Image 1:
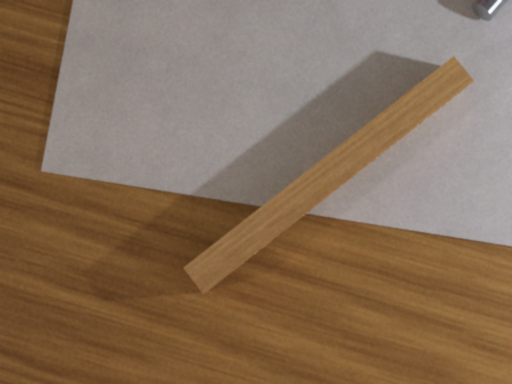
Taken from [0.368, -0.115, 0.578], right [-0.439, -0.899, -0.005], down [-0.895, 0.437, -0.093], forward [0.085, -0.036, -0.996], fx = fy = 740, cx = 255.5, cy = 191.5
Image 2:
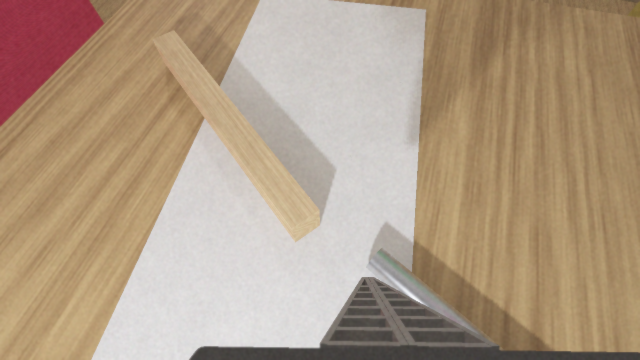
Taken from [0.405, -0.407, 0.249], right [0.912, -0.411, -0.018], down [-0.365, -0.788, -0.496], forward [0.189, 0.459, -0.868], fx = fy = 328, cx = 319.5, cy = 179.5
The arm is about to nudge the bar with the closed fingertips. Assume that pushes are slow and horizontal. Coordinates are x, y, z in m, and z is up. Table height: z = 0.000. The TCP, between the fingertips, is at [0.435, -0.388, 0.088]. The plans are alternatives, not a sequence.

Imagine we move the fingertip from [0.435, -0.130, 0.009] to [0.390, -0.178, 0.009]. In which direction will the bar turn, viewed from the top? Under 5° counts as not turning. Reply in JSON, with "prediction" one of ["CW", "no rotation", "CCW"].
{"prediction": "CCW"}

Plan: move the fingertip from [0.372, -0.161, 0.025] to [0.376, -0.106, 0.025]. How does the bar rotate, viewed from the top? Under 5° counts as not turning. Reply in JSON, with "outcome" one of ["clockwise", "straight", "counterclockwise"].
{"outcome": "straight"}

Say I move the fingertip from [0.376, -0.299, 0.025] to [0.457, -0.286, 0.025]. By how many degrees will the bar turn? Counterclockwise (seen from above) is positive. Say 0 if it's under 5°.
18
